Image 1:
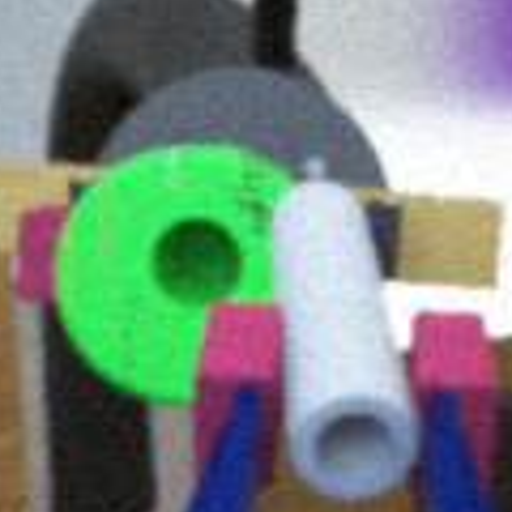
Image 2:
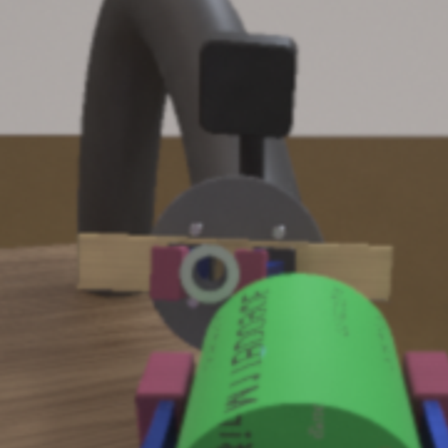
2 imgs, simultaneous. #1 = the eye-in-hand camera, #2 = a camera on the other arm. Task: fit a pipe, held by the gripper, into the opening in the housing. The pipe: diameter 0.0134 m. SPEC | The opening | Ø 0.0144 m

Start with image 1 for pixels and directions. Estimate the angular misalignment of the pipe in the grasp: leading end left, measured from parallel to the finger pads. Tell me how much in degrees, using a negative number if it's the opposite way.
+6
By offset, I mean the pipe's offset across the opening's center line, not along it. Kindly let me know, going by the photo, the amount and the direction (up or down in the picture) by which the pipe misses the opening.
Up, 7.2 mm
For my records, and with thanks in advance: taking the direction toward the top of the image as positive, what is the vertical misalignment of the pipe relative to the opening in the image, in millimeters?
+7.2 mm
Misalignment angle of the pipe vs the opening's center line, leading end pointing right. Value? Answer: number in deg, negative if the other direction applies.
-5
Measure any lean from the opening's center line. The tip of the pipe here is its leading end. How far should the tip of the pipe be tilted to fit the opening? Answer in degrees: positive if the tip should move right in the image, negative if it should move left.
+5°
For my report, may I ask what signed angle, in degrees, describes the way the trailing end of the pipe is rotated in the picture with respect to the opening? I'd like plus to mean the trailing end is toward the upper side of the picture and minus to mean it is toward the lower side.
-21°
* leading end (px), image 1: [318, 226]
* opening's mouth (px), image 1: [197, 262]
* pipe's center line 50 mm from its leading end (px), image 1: [352, 430]
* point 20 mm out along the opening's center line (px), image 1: [180, 277]
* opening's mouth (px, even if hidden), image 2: [289, 347]
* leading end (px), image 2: [209, 273]
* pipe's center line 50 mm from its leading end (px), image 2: [210, 267]
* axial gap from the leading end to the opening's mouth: 19.8 mm
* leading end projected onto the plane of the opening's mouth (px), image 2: [199, 310]
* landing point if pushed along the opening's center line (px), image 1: [320, 216]
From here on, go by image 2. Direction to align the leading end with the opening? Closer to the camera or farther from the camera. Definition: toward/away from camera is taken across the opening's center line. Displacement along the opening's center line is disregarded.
farther
